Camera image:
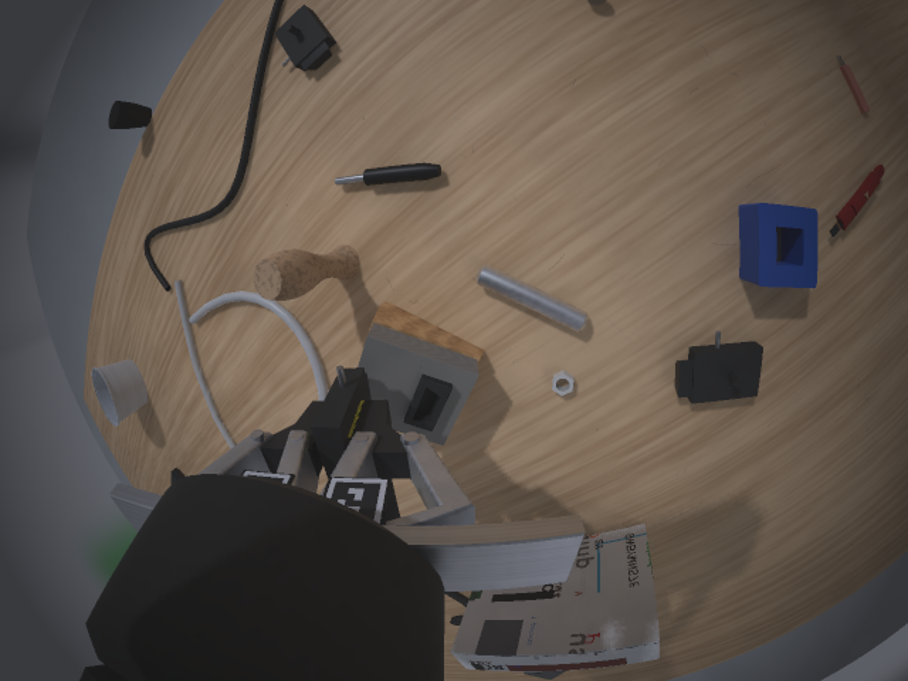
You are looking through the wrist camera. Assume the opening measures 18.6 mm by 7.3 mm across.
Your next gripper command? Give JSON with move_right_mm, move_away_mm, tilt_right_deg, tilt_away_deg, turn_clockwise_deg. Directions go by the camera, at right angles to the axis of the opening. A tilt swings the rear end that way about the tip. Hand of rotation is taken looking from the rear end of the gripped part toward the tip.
{"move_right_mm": 28.7, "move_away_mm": 2.7, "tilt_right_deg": 0, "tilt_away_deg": 0, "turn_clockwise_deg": 24}
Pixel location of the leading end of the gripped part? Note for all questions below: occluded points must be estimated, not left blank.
[361, 385]
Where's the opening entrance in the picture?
[427, 406]
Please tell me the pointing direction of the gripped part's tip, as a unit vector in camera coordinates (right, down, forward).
[-0.01, -0.42, 0.91]
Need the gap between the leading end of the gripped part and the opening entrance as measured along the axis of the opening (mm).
0.6
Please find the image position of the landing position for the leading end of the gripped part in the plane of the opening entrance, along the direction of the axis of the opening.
[361, 385]
